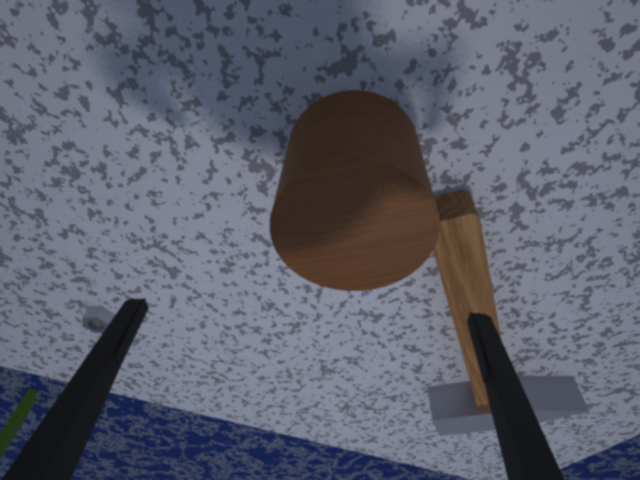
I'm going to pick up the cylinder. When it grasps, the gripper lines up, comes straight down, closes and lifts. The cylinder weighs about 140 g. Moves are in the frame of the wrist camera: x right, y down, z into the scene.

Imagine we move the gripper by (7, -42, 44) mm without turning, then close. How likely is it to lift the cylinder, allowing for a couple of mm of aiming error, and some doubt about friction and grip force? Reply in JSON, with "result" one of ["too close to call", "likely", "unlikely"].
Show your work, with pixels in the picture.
Open fingertips: (203, 194) and (446, 202)
Their height above the table: 42 mm
Way in: clear.
The fingers overlap it by 23 mm from their tips.
Width at the pads: 67 mm
Once gripped, the pads press on it head-on.
Weight: about 140 g
Center of mass: (352, 189), 1 mm horizontally from the middle of where it's gripped
The pads can hold that.
Answer: {"result": "likely"}

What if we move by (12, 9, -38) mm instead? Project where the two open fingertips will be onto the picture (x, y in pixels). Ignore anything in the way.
(129, 362) and (574, 385)

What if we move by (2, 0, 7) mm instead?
(161, 298) and (466, 311)

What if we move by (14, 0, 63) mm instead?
(228, 283) and (449, 292)
